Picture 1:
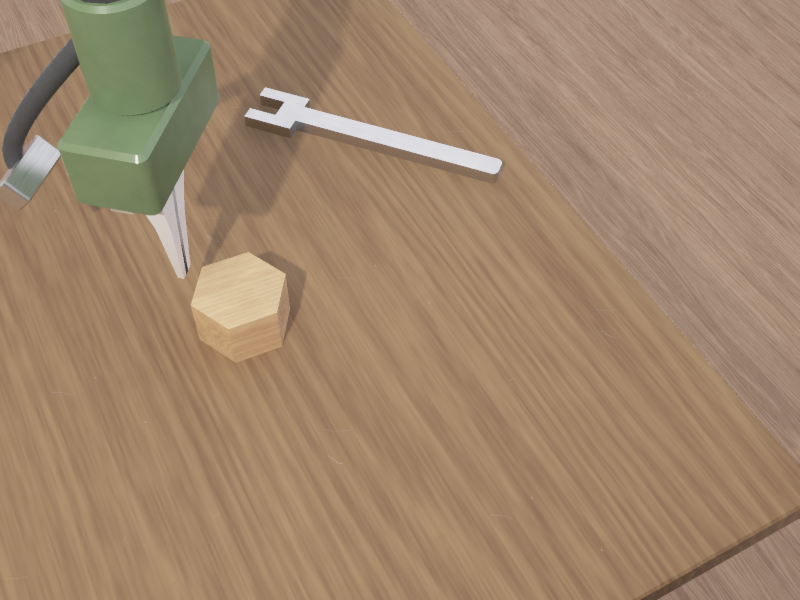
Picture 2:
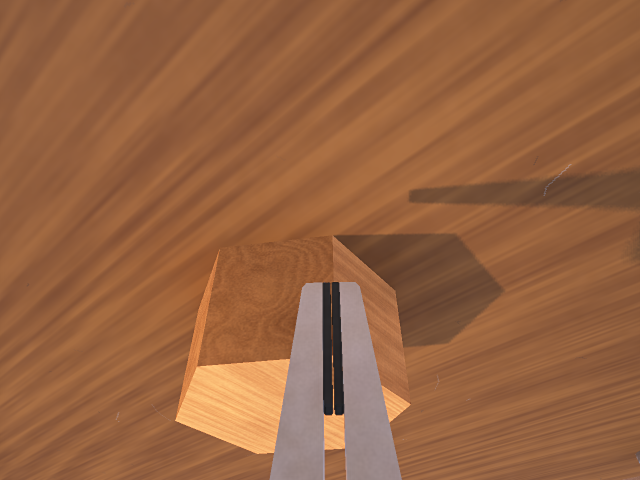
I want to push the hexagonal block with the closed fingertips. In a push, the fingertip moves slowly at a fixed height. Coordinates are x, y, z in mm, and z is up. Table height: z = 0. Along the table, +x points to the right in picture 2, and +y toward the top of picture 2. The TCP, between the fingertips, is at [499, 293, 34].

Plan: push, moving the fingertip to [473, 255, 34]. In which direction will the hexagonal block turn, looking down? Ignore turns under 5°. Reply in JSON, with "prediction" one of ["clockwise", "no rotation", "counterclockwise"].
{"prediction": "counterclockwise"}

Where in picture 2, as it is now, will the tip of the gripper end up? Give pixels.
[245, 363]

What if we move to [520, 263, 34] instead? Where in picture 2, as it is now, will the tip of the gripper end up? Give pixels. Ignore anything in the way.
[401, 349]

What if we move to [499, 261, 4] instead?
[327, 276]

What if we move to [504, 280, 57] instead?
[352, 398]

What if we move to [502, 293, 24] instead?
[343, 258]
